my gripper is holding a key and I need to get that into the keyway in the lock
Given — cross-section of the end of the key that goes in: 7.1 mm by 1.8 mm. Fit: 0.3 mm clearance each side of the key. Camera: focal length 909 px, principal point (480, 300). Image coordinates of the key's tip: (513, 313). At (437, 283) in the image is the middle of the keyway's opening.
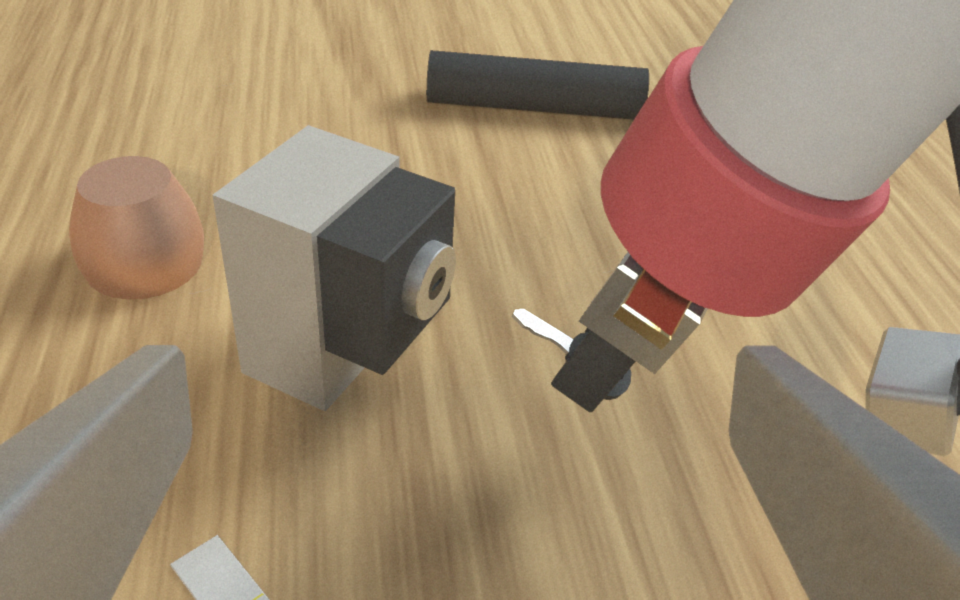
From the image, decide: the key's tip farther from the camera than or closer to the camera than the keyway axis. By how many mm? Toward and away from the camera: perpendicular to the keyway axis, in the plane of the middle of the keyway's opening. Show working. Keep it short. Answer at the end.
Tip at (513, 313), keyway at (437, 283)
Gap along the axis ≈ 31.4 mm
Pushed straight in, it lands at (437, 283)
Its miss has a component of 0.0 px closer to the camera
Scale that way ≈ 0.98 px/mm
Offset = 0.0 / 0.98 = 0.0 mm
So: 0.0 mm

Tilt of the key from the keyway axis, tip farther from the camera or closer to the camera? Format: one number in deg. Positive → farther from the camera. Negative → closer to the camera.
-27

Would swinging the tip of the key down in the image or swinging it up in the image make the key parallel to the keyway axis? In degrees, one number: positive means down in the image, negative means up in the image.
10

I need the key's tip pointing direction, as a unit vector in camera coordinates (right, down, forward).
[-0.84, -0.52, -0.15]

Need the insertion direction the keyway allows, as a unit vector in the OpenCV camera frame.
[-0.88, -0.35, 0.31]

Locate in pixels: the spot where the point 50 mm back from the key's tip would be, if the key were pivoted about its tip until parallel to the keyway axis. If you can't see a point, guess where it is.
(644, 364)
